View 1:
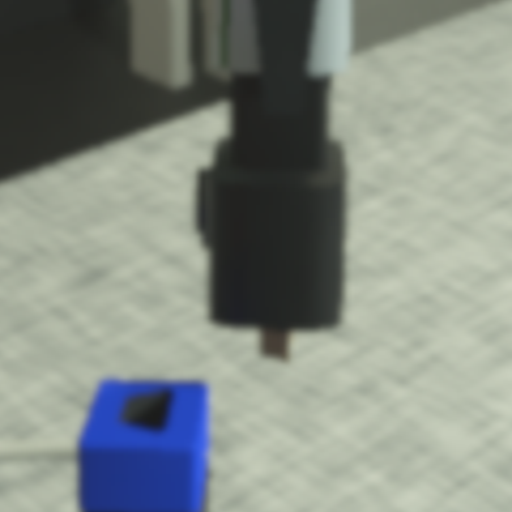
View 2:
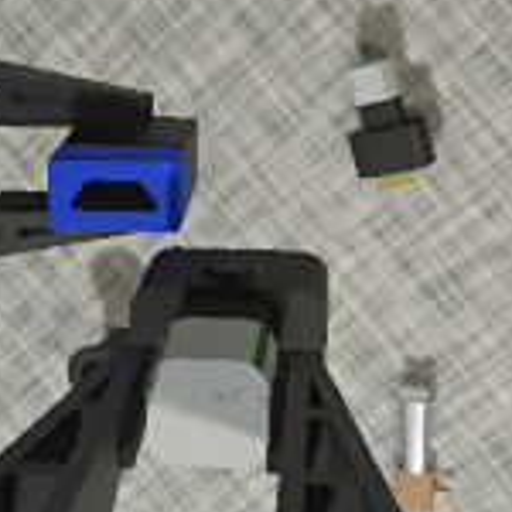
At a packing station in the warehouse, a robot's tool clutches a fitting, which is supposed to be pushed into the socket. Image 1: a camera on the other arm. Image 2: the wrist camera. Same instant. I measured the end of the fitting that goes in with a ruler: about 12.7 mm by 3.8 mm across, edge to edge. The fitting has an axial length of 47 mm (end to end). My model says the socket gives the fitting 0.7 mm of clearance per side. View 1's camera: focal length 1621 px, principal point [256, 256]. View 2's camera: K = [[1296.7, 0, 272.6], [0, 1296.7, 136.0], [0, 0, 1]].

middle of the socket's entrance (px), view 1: [146, 409]
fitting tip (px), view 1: [274, 345]
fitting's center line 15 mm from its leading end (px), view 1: [277, 222]
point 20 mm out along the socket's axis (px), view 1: [146, 225]
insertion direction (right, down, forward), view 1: [-0.02, 0.97, 0.24]
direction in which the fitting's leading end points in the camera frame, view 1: [-0.02, 0.97, 0.26]
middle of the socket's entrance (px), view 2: [113, 195]
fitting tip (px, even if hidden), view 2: [241, 280]
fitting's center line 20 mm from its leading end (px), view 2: [229, 329]
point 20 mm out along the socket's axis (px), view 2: [91, 237]
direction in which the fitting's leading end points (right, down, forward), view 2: [0.07, -0.26, 0.96]
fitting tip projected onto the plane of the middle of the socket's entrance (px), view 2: [242, 277]
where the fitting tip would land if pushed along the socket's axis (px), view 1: [274, 354]
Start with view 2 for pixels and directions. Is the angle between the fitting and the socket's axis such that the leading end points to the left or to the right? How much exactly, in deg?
1.3° right
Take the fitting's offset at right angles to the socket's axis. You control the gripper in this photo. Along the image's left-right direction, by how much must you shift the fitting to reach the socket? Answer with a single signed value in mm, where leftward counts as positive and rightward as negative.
+24 mm
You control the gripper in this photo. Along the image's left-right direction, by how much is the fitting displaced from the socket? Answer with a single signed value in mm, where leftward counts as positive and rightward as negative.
-24 mm
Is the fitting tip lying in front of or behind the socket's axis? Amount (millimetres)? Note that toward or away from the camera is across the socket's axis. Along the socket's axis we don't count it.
6 mm behind
